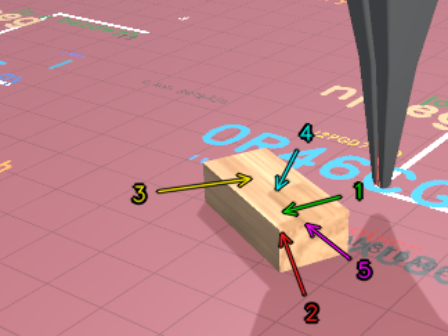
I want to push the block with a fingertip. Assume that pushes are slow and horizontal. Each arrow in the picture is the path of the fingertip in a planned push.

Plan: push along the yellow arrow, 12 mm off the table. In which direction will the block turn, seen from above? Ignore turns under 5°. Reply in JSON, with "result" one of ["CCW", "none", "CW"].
{"result": "CW"}
